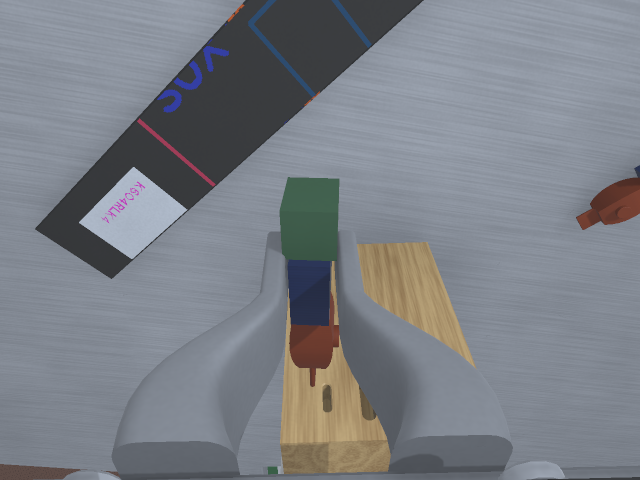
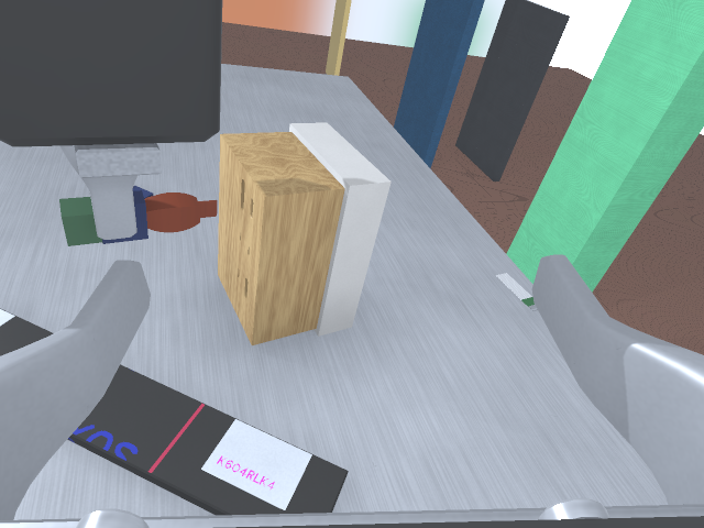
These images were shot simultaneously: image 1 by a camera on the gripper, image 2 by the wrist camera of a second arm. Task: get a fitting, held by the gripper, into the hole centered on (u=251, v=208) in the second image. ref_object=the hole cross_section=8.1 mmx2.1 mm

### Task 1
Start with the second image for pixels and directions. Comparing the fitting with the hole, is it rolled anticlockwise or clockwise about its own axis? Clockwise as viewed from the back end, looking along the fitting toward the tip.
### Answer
Clockwise

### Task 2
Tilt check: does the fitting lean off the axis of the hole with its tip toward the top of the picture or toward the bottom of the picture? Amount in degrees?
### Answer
Down, 0.8 degrees

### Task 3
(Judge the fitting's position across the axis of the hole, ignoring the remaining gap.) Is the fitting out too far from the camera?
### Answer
No

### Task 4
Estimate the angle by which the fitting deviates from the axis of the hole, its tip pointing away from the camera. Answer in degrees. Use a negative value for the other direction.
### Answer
-0.9
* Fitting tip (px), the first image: x=313, y=374
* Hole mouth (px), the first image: x=326, y=397
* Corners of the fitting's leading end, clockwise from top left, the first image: x=312, y=362, x=316, y=362, x=314, y=387, x=309, y=387
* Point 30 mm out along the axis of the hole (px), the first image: x=325, y=312
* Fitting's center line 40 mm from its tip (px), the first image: x=311, y=230
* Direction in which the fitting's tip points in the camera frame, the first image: [0.00, 0.82, 0.57]
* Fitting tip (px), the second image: x=216, y=208
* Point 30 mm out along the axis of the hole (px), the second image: x=169, y=218
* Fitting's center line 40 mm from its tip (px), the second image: x=90, y=220
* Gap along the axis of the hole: 14.4 mm
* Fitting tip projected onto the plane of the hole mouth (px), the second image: x=254, y=203
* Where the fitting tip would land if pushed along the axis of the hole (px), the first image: x=315, y=411
